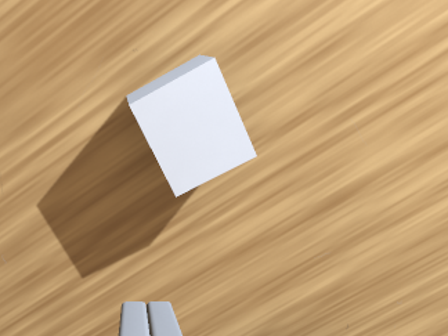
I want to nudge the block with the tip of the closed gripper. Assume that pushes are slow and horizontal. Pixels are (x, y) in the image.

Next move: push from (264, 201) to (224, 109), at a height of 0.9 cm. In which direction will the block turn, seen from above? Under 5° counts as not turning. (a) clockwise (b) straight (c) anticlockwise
c

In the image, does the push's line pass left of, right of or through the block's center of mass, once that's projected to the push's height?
Right of it
